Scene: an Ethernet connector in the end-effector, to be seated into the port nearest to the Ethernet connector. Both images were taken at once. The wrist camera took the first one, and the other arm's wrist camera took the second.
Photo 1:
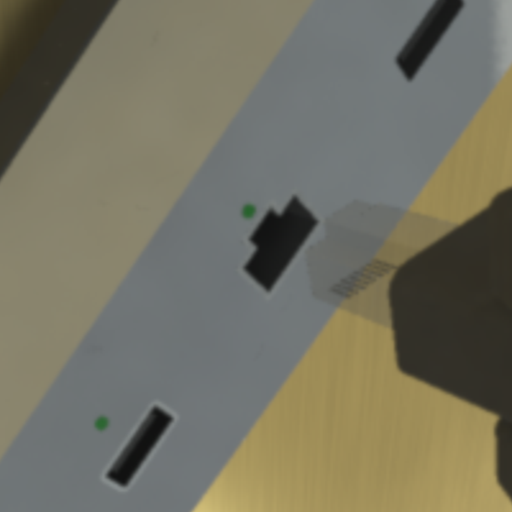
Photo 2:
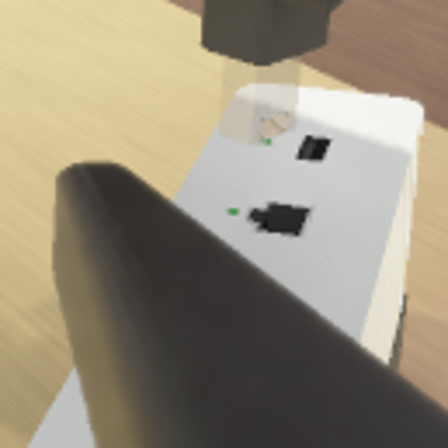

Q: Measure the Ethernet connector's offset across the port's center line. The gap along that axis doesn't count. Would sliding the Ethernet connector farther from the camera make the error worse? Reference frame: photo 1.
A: No
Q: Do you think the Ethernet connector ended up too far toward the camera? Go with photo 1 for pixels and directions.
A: Yes
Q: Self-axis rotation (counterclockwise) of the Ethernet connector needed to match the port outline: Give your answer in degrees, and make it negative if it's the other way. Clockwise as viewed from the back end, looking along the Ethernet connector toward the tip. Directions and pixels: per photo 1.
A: 29
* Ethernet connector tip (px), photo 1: [344, 249]
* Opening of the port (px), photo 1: [281, 244]
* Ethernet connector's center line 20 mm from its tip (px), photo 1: [492, 299]
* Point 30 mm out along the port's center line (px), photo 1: [471, 311]
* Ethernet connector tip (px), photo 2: [257, 132]
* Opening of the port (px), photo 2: [283, 219]
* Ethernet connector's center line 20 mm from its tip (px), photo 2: [265, 17]
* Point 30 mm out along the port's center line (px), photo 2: [297, 49]
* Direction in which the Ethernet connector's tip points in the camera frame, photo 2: [0.02, 0.93, 0.37]
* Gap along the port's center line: 14.8 mm
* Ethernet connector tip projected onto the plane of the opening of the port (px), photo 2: [251, 214]
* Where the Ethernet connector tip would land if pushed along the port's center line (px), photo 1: [261, 222]
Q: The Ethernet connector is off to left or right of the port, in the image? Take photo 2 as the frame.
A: Left
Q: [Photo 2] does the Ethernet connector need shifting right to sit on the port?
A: yes
